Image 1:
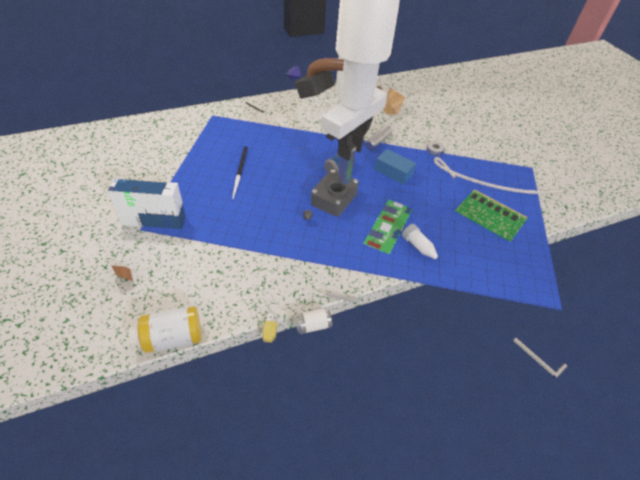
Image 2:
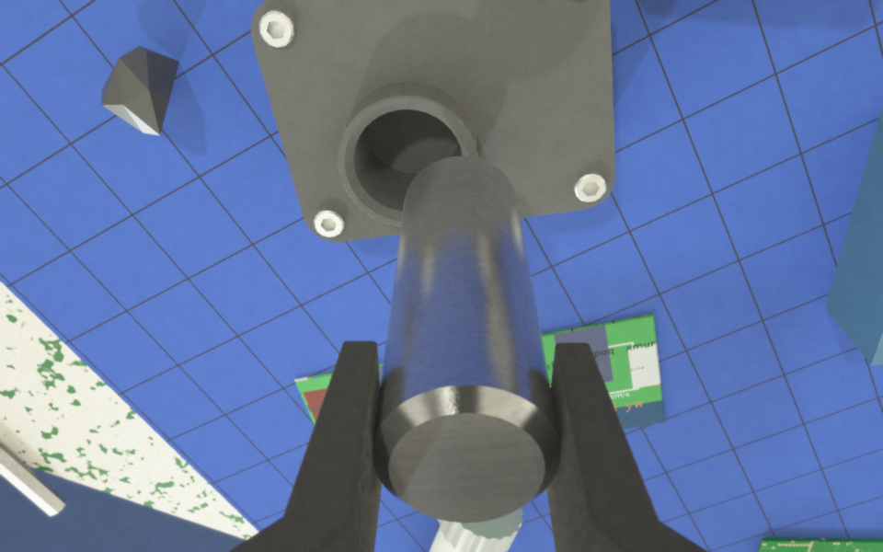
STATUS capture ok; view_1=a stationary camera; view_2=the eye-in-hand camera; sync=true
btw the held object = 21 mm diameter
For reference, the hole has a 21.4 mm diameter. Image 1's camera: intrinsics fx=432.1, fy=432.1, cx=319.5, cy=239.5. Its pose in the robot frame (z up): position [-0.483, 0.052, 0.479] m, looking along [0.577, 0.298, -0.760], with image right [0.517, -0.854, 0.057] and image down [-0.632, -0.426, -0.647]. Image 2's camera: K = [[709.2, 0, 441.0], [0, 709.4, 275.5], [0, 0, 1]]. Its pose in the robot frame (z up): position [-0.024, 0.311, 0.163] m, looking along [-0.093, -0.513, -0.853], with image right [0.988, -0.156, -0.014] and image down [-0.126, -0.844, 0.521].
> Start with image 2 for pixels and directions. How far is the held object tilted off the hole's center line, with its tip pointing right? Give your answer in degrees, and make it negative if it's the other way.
-0.1
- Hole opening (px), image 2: (407, 165)

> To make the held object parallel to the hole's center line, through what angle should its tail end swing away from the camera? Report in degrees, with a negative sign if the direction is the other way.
-0.7

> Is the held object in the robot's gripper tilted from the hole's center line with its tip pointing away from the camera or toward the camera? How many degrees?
Toward, 0.7°
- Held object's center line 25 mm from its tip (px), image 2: (462, 276)
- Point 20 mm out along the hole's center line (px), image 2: (401, 211)
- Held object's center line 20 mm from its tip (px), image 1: (345, 170)
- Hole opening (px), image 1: (337, 186)
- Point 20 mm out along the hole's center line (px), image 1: (338, 176)

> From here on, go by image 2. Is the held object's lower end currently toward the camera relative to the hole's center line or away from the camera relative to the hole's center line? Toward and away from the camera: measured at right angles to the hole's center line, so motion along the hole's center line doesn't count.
Away

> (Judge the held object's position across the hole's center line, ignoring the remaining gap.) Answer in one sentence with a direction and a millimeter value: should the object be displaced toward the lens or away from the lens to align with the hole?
It should be displaced 3.4 mm toward the lens.
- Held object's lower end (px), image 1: (344, 180)
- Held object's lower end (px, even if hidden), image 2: (460, 204)
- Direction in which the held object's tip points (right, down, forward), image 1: [-0.07, 0.64, 0.76]
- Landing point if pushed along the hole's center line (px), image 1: (343, 184)
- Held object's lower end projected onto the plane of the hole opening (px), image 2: (460, 185)
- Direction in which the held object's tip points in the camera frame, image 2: [0.01, -0.53, 0.85]

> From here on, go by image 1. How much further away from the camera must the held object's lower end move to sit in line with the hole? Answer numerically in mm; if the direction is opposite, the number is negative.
-6.3

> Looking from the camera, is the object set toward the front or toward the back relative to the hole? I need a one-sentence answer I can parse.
It is set toward the back.

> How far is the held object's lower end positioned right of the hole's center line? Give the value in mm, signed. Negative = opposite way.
9.0

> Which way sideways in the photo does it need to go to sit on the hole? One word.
left
